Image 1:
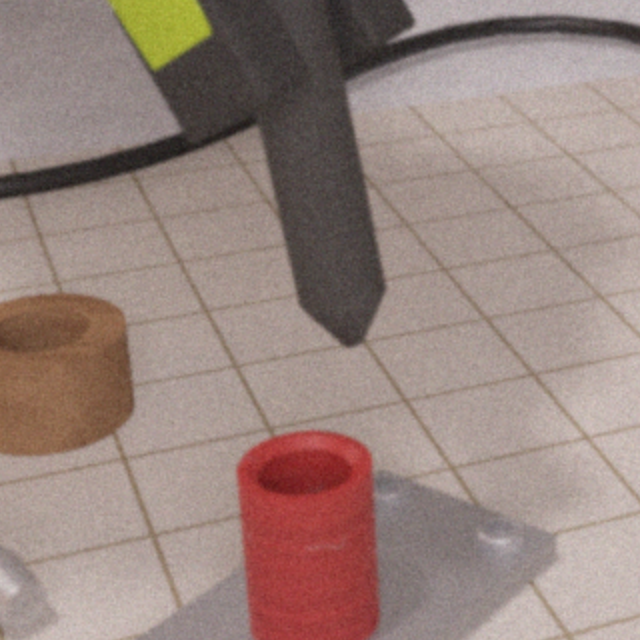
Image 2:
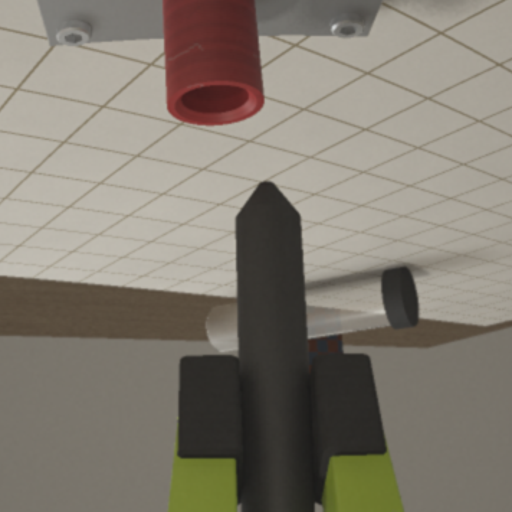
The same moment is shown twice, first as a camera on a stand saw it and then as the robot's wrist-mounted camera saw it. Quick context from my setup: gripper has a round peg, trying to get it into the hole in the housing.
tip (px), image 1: (353, 342)
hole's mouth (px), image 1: (304, 464)
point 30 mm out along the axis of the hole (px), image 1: (289, 239)
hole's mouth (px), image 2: (215, 104)
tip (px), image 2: (266, 184)
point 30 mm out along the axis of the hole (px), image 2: (227, 278)
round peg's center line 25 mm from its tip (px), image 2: (272, 329)
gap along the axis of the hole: 14.0 mm
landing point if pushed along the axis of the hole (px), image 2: (259, 108)
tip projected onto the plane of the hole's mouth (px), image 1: (358, 442)
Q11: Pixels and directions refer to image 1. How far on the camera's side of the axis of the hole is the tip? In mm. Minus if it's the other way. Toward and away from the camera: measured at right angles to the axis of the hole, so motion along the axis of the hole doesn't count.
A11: -4.1
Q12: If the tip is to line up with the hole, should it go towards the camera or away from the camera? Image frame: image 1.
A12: towards
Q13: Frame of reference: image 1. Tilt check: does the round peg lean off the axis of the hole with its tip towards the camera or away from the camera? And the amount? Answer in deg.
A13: 3° towards
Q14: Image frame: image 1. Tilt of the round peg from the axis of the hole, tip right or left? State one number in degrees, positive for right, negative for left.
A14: 8
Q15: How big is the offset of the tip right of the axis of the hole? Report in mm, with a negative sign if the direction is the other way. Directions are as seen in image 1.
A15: 6.6
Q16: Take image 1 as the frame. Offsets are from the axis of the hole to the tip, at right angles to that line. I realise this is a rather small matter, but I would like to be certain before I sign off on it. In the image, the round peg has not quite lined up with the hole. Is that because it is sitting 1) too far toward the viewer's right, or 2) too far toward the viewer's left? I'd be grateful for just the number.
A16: 1
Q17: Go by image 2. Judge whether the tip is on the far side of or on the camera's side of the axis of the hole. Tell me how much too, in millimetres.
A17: 2.9 mm to the far side
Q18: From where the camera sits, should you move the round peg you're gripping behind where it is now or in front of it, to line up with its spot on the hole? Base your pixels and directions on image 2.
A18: In front
